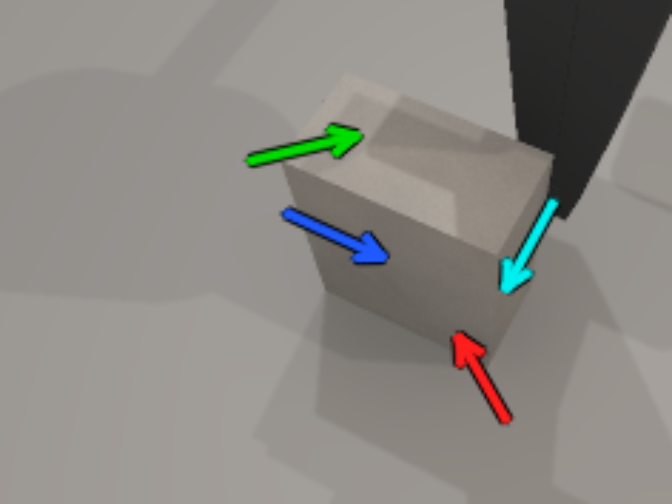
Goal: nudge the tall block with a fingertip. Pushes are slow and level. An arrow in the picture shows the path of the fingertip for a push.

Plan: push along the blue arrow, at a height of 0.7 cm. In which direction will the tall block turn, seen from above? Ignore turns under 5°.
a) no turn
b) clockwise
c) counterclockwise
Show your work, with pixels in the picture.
The push goes from (287, 213) to (382, 257).
In the picture, it goes mostly right.
The center of mass is at (423, 232). Projected to the push's height, it's at (426, 277).
The push's line passes through the center of mass.
Pushing right, through the center of mass, slides it with almost no turn.
Answer: a
